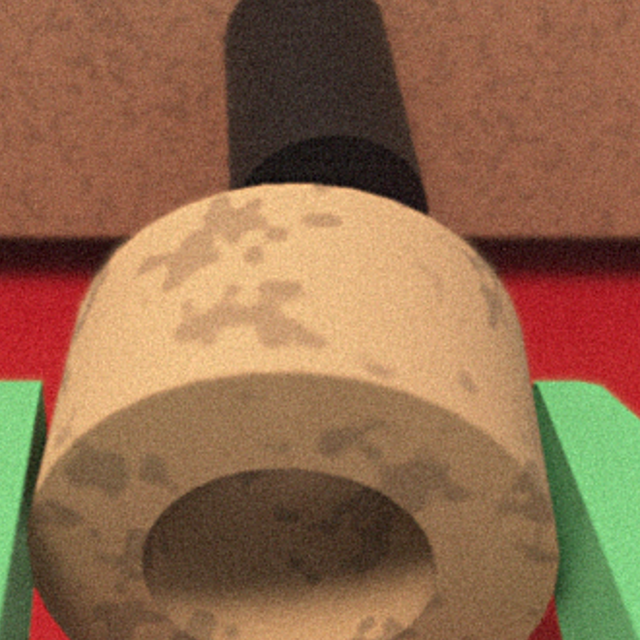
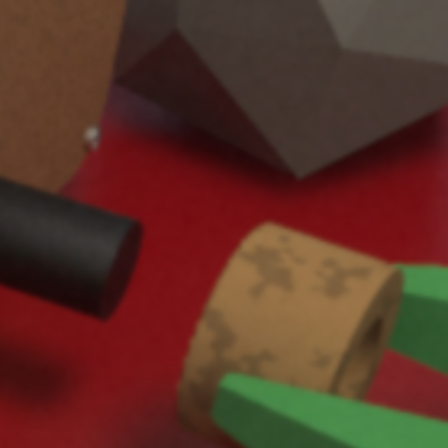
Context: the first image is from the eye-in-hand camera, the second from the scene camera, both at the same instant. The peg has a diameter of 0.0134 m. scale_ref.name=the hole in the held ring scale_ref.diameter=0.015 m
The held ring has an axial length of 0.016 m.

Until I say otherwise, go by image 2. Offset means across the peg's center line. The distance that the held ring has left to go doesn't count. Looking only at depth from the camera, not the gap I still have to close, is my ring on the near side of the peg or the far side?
It's on the near side.
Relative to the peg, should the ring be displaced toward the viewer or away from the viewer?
Away from the viewer
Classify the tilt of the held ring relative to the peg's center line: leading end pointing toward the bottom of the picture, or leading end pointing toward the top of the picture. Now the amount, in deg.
Up, 2°
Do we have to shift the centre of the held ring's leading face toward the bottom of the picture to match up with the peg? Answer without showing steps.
No
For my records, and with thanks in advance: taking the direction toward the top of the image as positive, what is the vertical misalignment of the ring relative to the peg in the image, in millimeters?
-3 mm
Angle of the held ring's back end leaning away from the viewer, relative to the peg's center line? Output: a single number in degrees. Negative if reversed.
-4
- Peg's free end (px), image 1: (329, 222)
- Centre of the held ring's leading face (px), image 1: (294, 374)
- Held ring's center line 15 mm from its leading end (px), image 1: (287, 562)
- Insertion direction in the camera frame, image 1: [0.00, -0.68, 0.73]
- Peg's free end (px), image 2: (121, 271)
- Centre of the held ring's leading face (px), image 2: (226, 327)
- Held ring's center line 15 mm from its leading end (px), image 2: (349, 374)
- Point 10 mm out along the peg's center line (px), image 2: (199, 297)
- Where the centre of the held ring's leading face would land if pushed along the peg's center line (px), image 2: (111, 289)
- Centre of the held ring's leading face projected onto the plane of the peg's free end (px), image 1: (282, 236)
